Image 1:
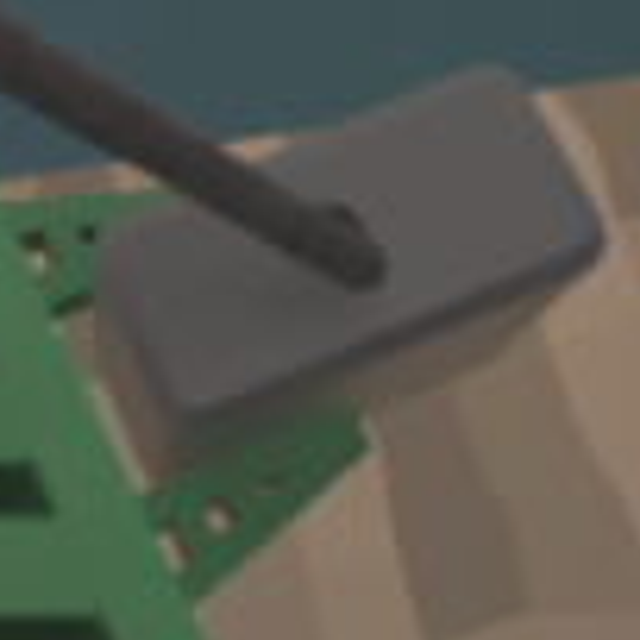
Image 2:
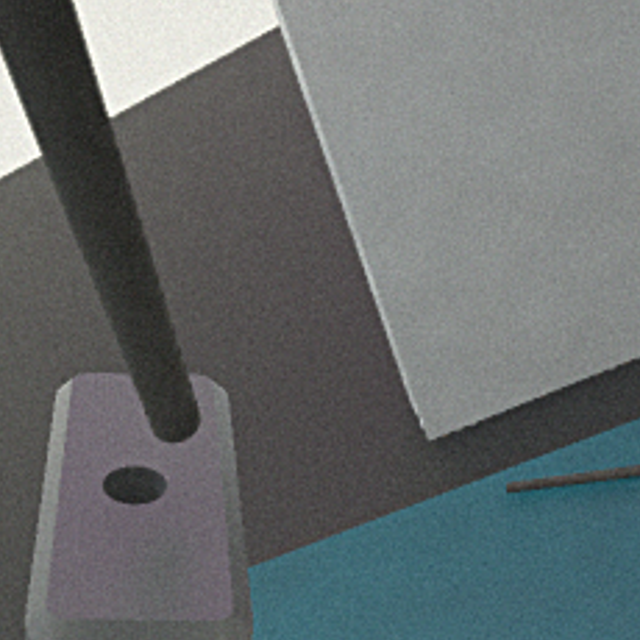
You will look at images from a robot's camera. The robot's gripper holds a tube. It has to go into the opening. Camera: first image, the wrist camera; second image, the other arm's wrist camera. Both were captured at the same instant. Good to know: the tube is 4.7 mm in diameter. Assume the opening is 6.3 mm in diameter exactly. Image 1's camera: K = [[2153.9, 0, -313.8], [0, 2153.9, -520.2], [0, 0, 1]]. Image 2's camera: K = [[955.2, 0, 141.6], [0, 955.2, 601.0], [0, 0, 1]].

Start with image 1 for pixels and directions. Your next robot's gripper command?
Swing the tube's rear end 27° to the right and 5° toward the bottom of the picture, pivoting on its tip. Shift the tube 1 mm to the left and 3 mm toward the top of the picture. Then slide it straight in.
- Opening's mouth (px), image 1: (331, 239)
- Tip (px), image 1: (361, 264)
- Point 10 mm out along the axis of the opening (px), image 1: (341, 217)
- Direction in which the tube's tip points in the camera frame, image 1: [0.60, 0.47, 0.65]
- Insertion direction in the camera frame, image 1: [0.17, 0.49, 0.85]
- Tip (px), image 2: (175, 421)
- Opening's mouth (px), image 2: (134, 484)
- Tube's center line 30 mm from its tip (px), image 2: (83, 161)
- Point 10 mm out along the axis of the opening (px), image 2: (135, 393)
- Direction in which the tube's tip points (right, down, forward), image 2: [0.23, 0.38, 0.90]
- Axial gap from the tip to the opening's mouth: 7 mm
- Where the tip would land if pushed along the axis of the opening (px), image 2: (173, 484)
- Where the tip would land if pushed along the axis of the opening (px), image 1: (353, 279)
